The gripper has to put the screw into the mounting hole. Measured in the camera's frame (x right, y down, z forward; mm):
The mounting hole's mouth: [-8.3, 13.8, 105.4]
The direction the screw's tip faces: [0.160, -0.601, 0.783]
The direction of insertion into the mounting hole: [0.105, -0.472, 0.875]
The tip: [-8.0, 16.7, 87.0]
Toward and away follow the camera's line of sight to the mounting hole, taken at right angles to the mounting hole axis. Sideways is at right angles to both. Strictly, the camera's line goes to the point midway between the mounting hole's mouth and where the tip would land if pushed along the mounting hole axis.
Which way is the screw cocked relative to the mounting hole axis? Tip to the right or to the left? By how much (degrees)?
right, 1°
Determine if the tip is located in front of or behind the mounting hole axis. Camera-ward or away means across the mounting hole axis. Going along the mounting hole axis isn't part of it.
in front
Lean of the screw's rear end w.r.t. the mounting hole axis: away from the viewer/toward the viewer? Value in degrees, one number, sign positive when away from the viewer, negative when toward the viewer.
10
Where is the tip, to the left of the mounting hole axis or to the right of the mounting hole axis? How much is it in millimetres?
right, 0.4 mm
